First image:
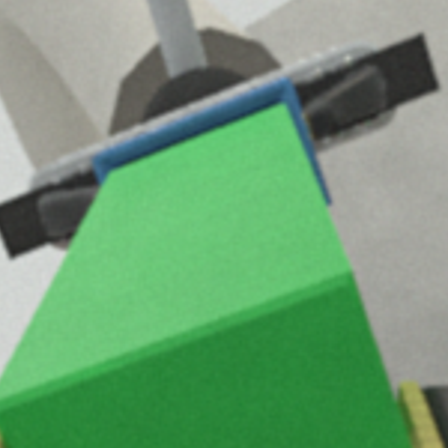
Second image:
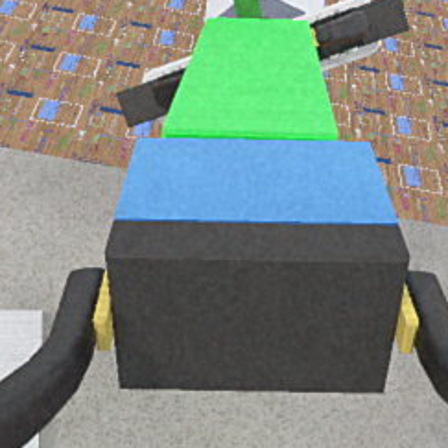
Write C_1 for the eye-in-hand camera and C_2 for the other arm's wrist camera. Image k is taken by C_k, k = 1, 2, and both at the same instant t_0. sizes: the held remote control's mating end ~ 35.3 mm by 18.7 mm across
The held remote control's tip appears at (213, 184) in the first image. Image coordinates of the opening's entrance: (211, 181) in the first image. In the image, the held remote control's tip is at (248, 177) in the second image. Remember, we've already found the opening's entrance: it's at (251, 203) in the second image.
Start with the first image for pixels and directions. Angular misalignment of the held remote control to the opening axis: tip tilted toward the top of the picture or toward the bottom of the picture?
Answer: up
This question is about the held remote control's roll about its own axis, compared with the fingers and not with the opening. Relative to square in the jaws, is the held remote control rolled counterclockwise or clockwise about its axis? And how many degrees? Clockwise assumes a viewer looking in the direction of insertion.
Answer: 20° counterclockwise
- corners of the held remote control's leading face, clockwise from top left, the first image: (116, 174), (281, 108), (310, 194), (149, 256)
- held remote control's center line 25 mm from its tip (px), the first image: (212, 210)
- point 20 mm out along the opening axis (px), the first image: (211, 189)
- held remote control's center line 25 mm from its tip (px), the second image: (250, 138)
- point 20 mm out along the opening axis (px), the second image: (250, 159)
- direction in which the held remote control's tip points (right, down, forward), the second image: [-0.04, 0.53, -0.85]
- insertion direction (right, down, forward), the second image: [-0.01, 0.60, -0.80]
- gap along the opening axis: 11 mm
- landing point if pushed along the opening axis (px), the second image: (248, 203)
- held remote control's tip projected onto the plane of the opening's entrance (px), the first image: (214, 179)
